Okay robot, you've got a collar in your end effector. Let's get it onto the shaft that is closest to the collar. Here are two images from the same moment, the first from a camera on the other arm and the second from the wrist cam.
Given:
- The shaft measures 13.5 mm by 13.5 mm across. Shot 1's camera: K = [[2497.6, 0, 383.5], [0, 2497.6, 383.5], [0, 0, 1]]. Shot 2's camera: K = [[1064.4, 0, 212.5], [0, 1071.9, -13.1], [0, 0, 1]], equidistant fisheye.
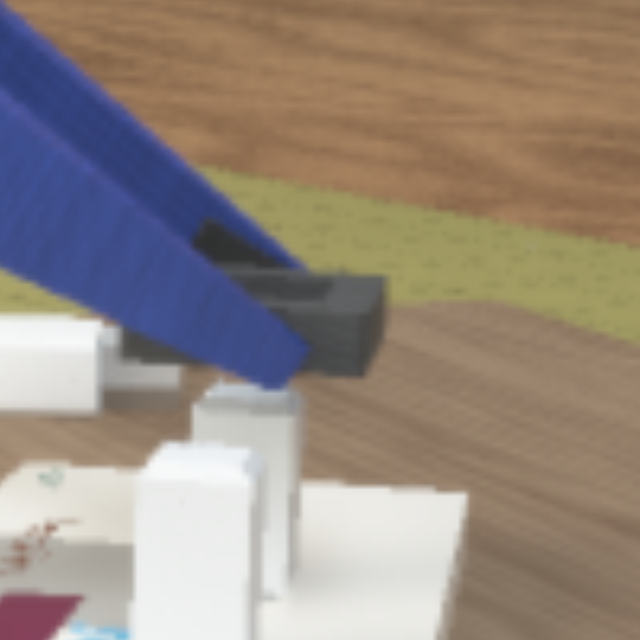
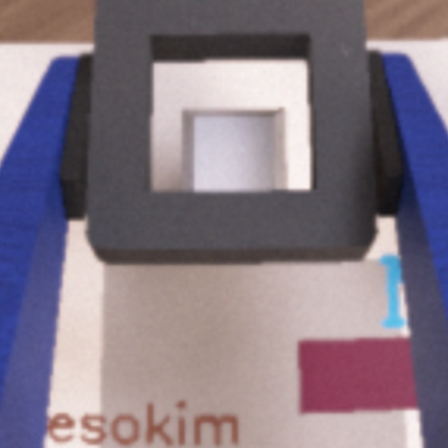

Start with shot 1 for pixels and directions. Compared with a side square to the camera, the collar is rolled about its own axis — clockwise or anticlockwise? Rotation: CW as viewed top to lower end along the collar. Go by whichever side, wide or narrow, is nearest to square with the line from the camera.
clockwise

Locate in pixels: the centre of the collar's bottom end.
(256, 348)

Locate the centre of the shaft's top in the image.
(249, 391)

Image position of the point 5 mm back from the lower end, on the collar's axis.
(257, 311)

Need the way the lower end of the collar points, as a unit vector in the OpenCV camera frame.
[-0.05, 0.98, 0.20]

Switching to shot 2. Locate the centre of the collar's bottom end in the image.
(230, 134)

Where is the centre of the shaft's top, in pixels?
(234, 154)

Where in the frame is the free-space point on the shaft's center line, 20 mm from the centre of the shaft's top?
(234, 96)

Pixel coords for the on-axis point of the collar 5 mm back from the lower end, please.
(230, 120)

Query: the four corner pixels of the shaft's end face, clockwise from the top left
(194, 116), (273, 116), (275, 191), (194, 192)

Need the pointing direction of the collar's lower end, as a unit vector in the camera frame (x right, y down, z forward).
[0.01, 0.46, 0.89]

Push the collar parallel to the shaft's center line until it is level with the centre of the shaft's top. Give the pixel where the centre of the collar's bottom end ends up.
(230, 149)

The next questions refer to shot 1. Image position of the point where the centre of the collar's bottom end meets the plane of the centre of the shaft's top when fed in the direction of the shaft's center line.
(254, 391)

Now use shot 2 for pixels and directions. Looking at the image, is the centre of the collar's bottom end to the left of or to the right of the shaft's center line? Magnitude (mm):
0 mm
